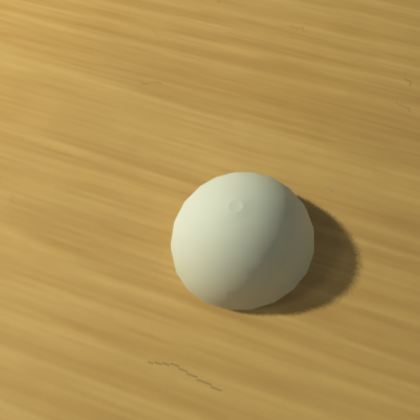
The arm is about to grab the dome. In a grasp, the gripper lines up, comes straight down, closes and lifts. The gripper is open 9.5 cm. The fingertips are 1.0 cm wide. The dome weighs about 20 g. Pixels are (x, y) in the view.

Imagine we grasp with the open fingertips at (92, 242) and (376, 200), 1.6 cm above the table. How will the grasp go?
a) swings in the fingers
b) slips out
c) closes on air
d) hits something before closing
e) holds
b
